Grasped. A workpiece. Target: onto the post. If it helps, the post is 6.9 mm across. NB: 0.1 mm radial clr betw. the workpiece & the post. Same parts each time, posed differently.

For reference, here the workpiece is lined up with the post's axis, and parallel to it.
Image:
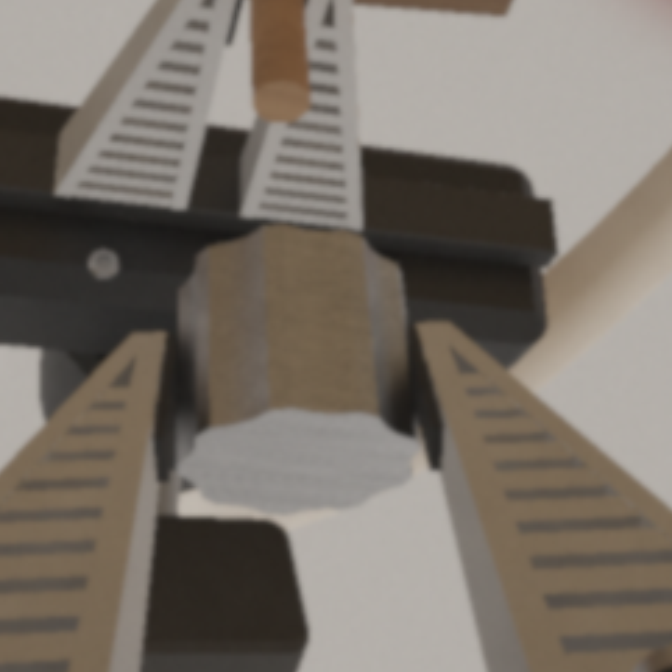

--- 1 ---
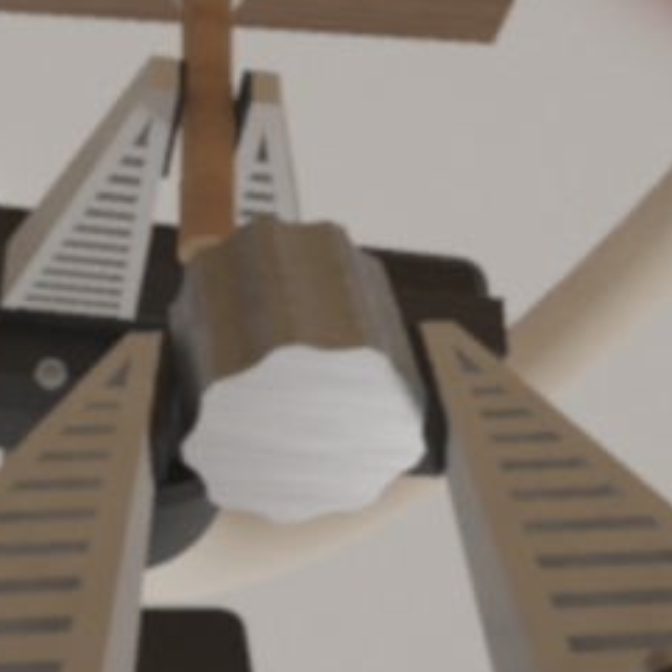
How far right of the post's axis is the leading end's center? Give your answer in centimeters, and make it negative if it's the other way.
0.79

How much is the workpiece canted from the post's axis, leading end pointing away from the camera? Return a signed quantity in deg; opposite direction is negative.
17.7

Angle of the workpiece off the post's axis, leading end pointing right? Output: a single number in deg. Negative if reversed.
-5.5
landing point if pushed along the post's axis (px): (275, 210)
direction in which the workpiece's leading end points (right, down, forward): [-0.16, -0.65, 0.74]

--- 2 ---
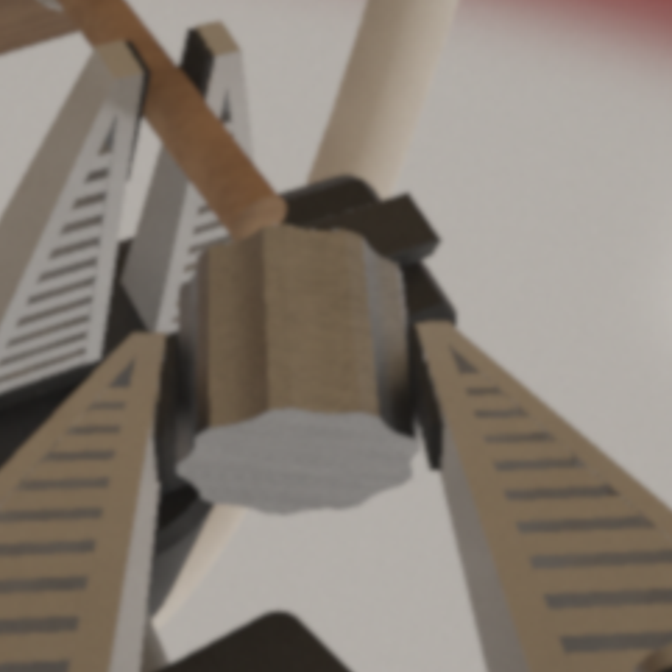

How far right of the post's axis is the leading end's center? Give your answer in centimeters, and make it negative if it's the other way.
-0.18

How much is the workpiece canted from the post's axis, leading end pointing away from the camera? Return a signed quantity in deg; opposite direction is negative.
11.1

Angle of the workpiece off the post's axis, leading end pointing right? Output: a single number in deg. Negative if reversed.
27.4
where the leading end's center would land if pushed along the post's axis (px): (246, 231)
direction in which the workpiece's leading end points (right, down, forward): [-0.05, -0.86, 0.51]

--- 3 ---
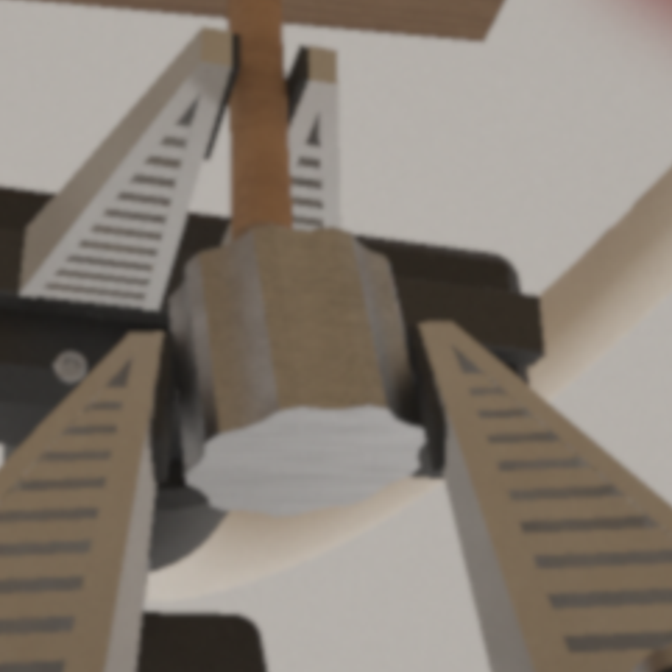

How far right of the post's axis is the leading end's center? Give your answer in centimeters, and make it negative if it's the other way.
0.17

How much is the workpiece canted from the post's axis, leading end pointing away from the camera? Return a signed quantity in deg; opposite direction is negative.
0.2

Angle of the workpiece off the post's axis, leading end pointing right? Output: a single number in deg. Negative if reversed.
-5.4
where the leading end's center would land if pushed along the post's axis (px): (278, 231)
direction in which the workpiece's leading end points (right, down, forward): [-0.15, -0.85, 0.51]

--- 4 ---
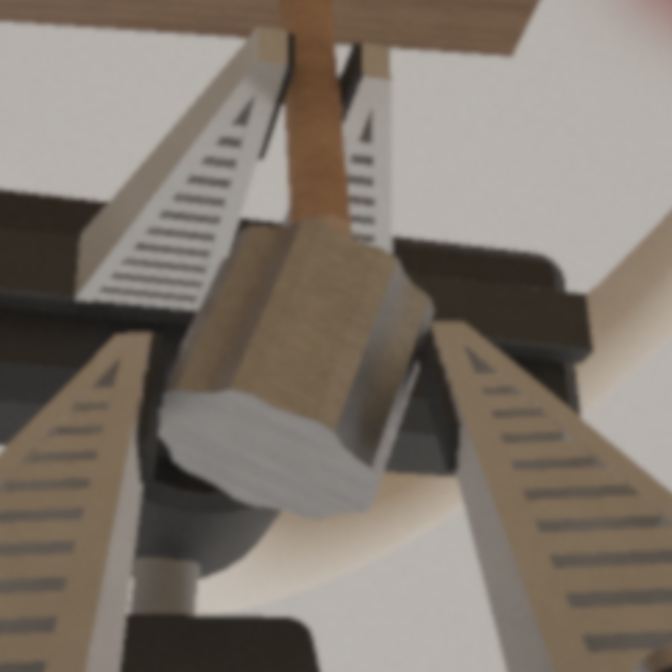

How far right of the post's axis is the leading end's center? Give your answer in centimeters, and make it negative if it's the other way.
0.02

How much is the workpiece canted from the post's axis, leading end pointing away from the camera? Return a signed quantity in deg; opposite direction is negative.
1.3

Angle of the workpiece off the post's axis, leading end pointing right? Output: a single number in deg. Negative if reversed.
21.3
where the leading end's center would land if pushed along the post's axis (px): (322, 219)
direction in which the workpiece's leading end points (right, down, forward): [0.31, -0.80, 0.50]

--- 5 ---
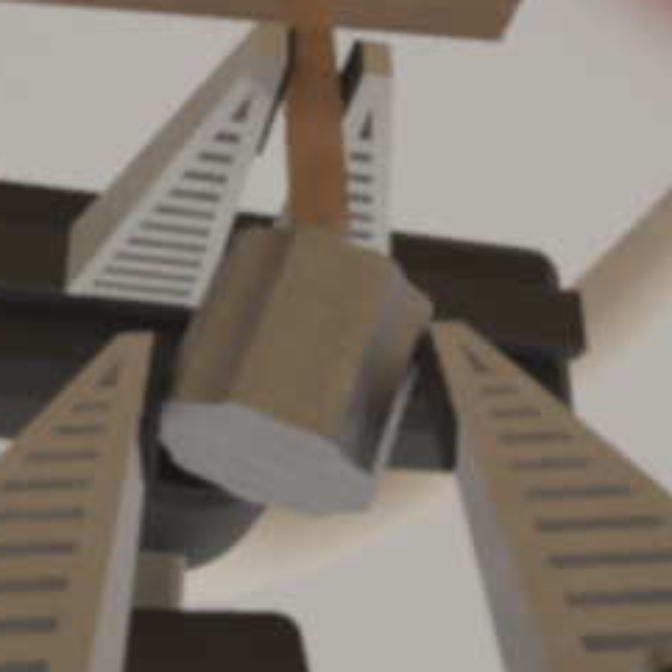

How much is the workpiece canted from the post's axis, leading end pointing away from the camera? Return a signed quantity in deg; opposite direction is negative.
-1.6

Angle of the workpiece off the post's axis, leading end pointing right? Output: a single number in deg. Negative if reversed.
20.9
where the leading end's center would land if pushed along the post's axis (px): (320, 225)
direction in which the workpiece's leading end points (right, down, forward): [0.31, -0.84, 0.45]

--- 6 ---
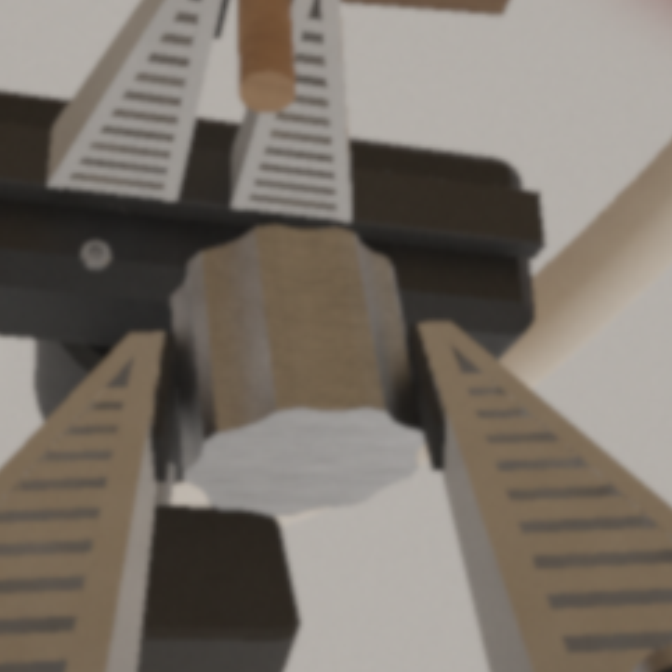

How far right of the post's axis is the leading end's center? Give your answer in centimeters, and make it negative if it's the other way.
0.08

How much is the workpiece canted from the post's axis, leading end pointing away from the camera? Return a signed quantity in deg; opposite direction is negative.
0.0

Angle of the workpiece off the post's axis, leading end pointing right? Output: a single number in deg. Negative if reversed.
-4.1
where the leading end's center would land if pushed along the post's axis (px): (273, 85)
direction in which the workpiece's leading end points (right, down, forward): [-0.12, -0.85, 0.51]

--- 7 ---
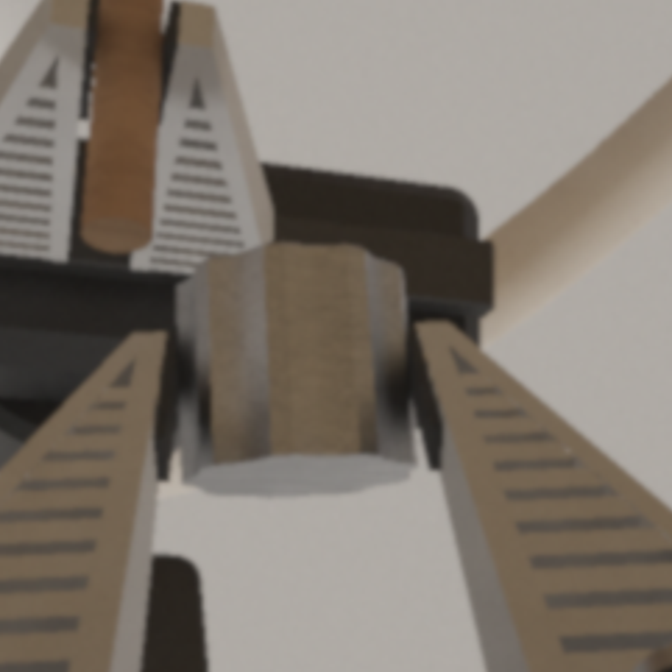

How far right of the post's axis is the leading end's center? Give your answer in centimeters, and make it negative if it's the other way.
1.75

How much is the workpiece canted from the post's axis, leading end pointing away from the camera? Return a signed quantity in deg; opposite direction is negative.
-6.9

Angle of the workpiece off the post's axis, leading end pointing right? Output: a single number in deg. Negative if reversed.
-2.8
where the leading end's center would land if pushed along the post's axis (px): (290, 269)
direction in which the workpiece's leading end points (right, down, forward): [-0.05, -0.96, 0.27]
